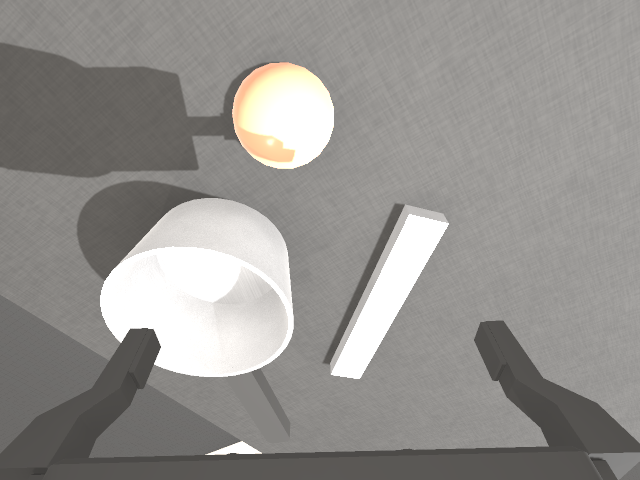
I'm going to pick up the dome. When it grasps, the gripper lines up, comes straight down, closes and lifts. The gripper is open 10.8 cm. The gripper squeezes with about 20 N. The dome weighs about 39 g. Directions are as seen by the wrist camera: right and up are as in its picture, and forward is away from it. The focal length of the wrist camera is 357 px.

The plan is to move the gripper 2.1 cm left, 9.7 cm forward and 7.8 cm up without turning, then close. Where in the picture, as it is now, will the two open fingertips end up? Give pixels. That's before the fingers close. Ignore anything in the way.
[196, 166] and [373, 163]

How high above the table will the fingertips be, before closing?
2.2 cm

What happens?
It slips out as the fingers close.

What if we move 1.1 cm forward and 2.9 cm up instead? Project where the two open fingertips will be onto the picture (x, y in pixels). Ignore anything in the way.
[171, 250] and [463, 245]

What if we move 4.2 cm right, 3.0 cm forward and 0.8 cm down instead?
[289, 335] and [543, 330]

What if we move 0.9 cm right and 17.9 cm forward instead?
[265, 279] and [394, 276]
